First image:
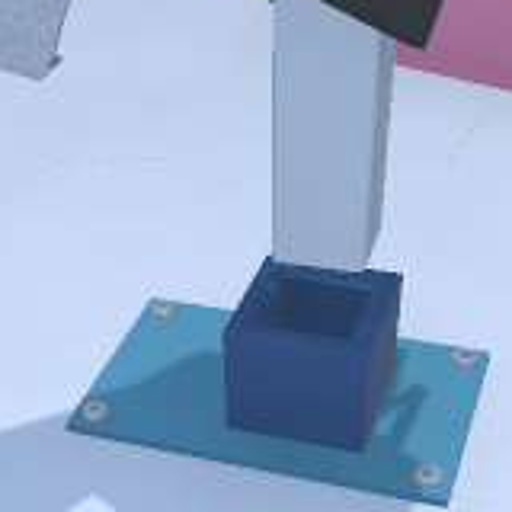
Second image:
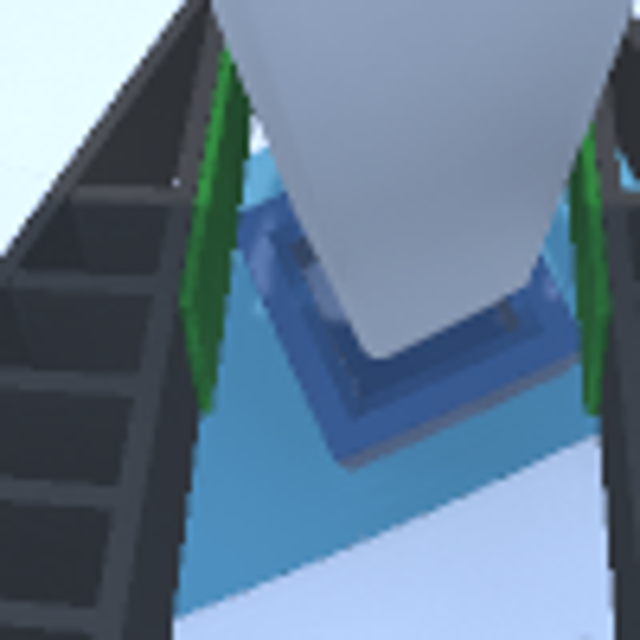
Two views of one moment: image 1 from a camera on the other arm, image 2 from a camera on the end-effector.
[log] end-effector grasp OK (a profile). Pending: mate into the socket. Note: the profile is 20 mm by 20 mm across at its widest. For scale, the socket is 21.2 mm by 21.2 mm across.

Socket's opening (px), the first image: (315,300)
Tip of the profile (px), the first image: (327,242)
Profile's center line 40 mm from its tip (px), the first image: (335,57)
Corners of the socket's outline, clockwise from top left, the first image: (283,269), (372,282), (349,334), (255,319)
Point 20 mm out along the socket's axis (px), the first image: (317,220)
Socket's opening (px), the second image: (403,283)
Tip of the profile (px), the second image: (411,244)
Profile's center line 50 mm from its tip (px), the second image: (404,129)
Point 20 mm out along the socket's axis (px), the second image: (398,252)
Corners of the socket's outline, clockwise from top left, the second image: (287,240), (446,170), (522,324), (359,398)
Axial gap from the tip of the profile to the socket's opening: 14.4 mm
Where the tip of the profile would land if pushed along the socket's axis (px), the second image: (414,267)
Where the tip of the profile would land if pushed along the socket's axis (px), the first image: (325,299)
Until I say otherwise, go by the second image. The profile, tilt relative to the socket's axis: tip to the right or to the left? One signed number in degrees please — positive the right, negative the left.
-1
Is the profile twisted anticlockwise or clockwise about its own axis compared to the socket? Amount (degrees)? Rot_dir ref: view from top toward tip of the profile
Anticlockwise, 2 degrees
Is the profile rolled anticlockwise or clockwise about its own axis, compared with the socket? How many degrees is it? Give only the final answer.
Anticlockwise, 2 degrees
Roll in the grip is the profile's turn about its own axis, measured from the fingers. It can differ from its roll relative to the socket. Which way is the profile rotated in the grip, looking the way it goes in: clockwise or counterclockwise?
counterclockwise
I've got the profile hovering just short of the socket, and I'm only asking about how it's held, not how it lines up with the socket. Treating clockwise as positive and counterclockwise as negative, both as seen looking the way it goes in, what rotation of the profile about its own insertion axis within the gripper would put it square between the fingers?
27°
